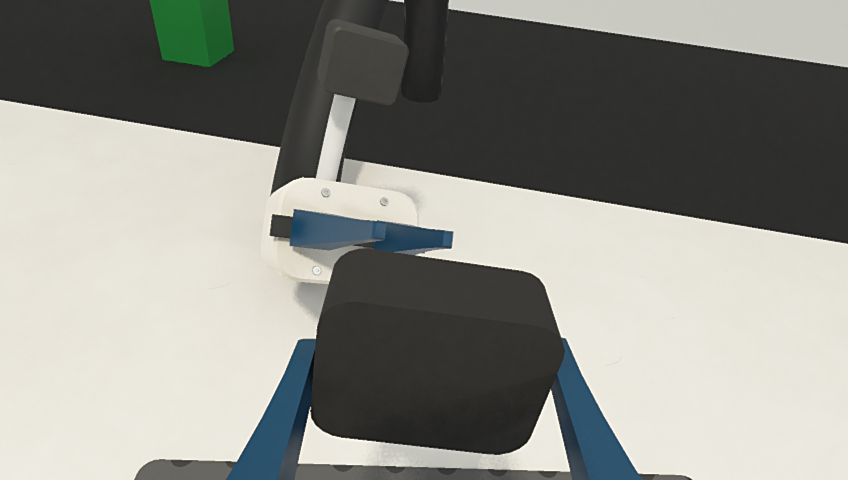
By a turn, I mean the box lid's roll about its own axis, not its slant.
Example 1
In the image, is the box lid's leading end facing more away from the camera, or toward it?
Away
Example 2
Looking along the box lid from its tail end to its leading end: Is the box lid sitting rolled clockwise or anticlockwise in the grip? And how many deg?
10° clockwise
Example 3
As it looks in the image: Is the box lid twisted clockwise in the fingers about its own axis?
Yes
